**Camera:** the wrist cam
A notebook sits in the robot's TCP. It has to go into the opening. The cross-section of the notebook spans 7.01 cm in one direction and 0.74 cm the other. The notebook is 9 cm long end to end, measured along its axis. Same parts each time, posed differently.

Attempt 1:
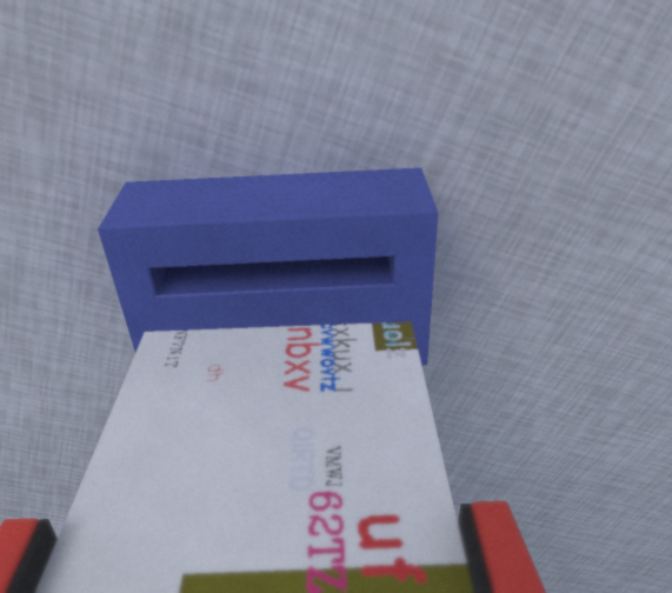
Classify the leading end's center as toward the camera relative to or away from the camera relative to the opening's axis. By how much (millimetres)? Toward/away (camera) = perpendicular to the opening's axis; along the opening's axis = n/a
away, 1.8 mm
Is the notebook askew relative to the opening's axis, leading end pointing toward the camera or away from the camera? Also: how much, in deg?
away, 3 degrees
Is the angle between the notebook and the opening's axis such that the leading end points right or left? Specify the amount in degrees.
right, 1 degree
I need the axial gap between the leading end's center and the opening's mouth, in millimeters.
25.4 mm

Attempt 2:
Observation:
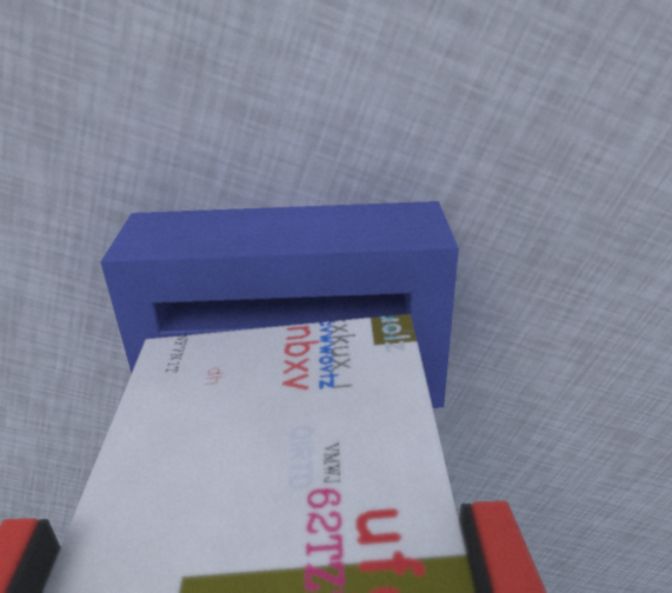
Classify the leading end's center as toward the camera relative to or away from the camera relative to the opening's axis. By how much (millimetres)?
toward, 0.8 mm
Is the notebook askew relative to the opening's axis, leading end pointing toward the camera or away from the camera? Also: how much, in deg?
0 degrees
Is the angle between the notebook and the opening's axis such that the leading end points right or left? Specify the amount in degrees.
0 degrees
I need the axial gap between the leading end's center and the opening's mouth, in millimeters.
11.6 mm

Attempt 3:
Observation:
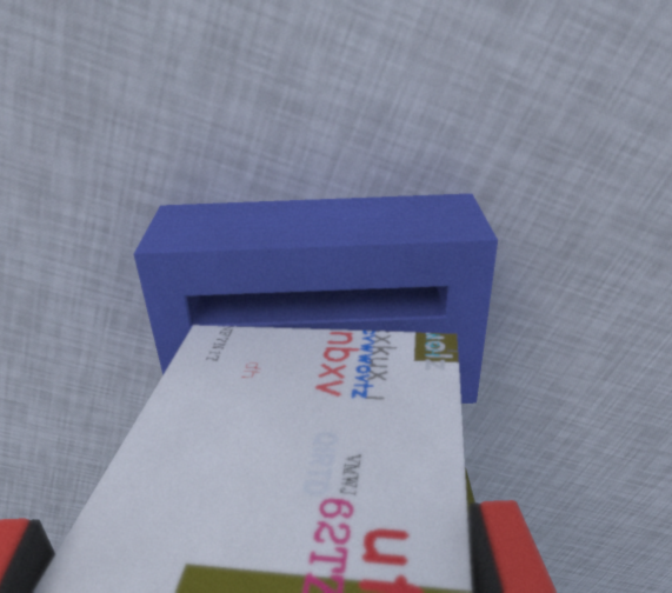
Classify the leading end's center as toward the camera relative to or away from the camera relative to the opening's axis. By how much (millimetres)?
away, 2.6 mm
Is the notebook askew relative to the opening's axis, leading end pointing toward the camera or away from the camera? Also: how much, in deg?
0 degrees
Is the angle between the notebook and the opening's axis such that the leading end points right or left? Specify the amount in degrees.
right, 9 degrees
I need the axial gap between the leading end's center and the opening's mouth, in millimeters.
11.1 mm

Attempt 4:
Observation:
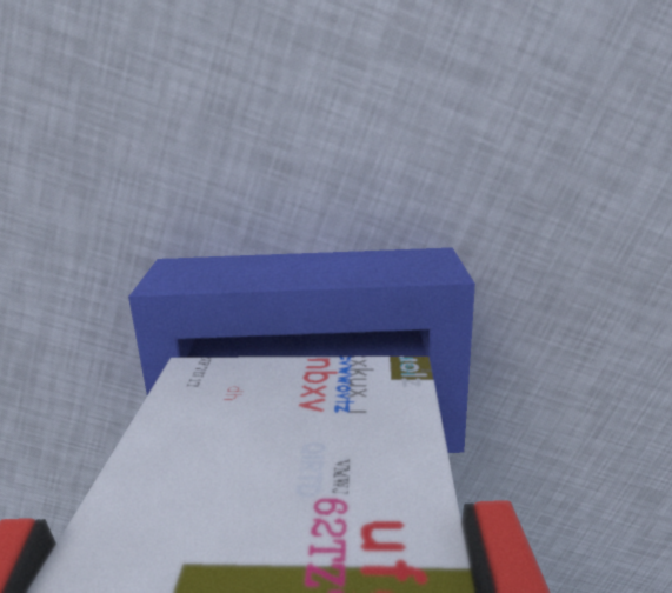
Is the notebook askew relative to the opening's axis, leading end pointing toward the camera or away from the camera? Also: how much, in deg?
toward, 1 degree
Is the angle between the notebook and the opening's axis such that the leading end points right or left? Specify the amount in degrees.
right, 4 degrees
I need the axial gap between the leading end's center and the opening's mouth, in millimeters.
9.4 mm

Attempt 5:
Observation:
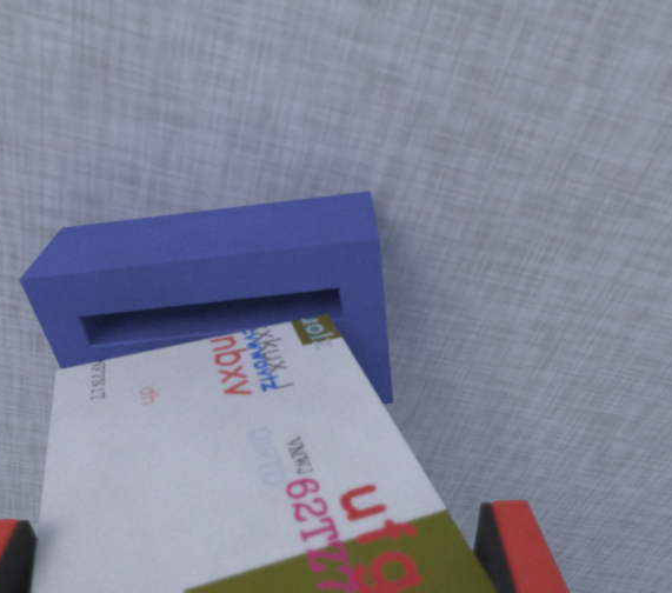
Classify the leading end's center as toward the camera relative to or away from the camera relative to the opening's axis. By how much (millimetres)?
away, 2.7 mm
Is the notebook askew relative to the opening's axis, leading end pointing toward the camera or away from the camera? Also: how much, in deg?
away, 7 degrees
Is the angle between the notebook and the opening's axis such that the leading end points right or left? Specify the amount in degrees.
left, 16 degrees
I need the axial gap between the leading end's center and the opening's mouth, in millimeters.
11.1 mm

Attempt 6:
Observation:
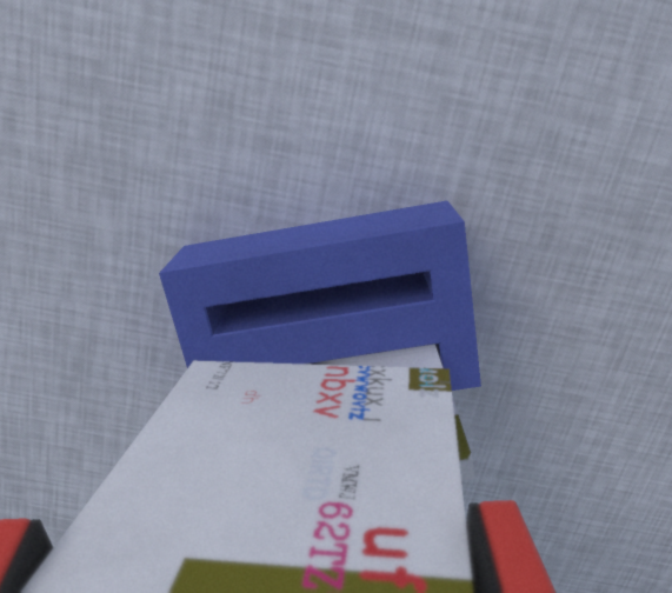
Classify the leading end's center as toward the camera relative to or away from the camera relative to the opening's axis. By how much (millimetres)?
away, 8.3 mm
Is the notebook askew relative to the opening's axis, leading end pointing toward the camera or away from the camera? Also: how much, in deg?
toward, 1 degree
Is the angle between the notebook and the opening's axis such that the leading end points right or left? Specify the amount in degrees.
right, 6 degrees
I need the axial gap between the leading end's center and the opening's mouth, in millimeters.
31.5 mm

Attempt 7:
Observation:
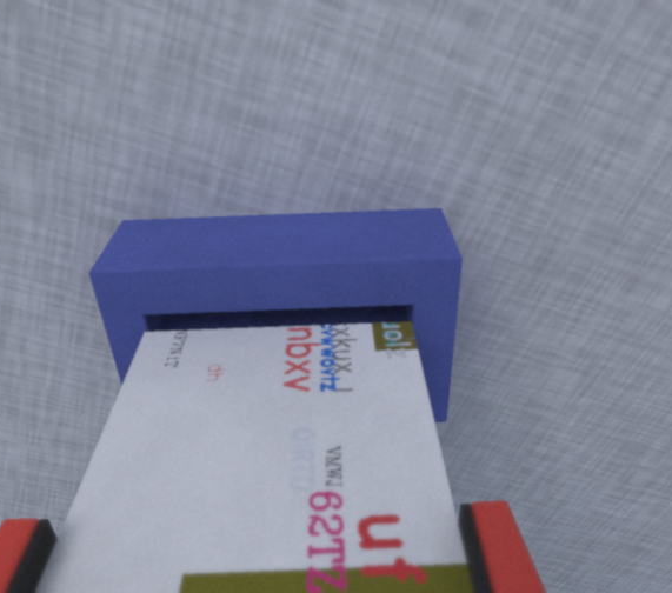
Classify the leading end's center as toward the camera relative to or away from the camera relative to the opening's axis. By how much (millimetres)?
0.0 mm
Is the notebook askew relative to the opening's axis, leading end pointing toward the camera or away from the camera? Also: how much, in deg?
0 degrees
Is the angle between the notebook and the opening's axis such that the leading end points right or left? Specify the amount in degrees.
0 degrees
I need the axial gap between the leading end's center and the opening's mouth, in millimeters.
4.3 mm

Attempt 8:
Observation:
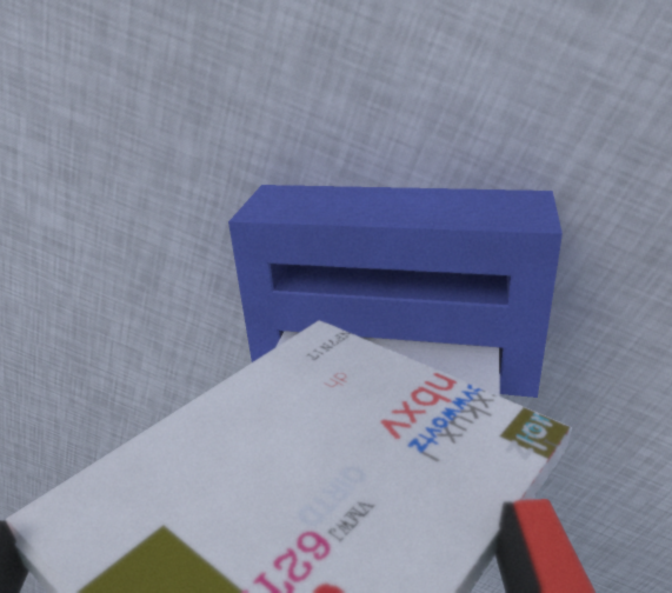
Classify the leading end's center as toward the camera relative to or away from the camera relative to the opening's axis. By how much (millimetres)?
away, 1.1 mm
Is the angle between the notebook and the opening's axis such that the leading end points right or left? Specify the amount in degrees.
right, 27 degrees
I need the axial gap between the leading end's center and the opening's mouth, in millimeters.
37.2 mm
